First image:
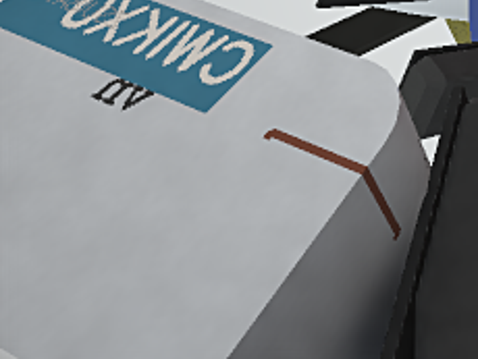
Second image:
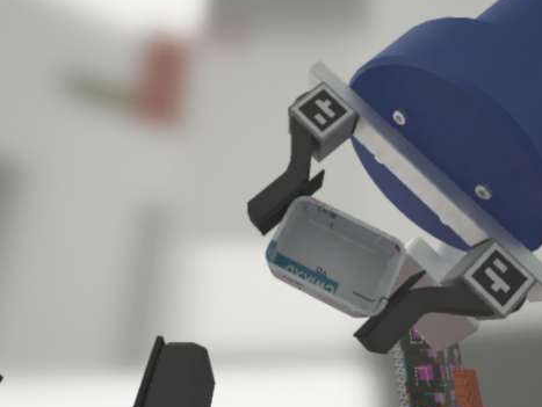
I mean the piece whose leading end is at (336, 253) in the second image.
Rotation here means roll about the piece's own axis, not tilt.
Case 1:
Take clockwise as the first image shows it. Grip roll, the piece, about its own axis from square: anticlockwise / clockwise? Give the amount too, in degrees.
20.9 degrees clockwise
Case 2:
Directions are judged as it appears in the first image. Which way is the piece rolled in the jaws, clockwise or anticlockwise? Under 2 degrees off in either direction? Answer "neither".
Clockwise
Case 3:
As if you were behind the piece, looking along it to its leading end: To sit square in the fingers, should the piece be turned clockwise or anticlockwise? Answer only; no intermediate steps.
Anticlockwise
